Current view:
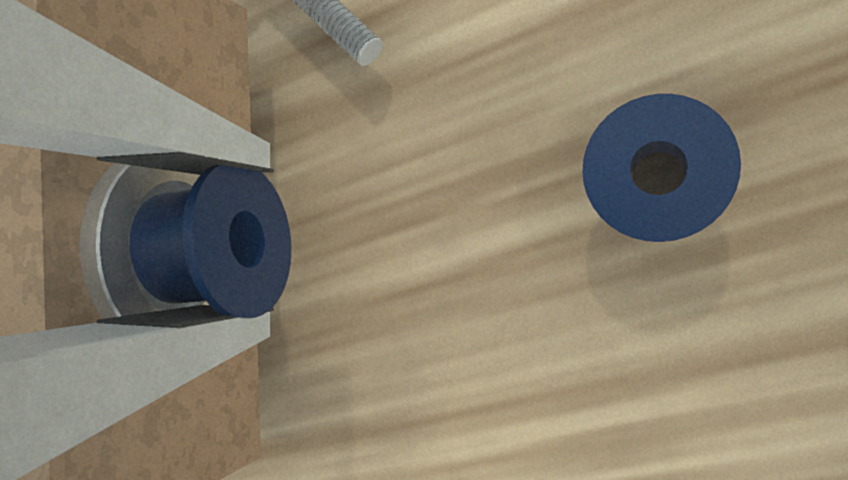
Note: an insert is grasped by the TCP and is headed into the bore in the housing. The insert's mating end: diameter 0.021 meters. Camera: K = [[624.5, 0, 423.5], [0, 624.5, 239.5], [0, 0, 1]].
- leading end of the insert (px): (173, 248)
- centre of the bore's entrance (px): (180, 247)
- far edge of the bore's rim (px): (223, 245)
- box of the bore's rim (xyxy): [128, 180, 223, 314]
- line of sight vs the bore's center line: 48.2°
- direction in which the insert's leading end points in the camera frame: [-0.93, 0.10, 0.35]
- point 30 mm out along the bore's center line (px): (312, 241)
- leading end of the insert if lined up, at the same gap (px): (193, 246)
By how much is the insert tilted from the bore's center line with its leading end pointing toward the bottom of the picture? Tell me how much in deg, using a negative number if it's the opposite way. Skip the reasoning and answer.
3.6
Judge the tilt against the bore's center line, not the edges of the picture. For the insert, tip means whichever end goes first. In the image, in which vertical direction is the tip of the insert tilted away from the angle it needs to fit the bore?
Down
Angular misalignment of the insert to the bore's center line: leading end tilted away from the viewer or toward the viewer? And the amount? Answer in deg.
0.0°
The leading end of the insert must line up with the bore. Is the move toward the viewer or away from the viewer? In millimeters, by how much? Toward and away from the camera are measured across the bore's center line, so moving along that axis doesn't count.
away, 5.5 mm
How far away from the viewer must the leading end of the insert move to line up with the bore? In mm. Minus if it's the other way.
5.5
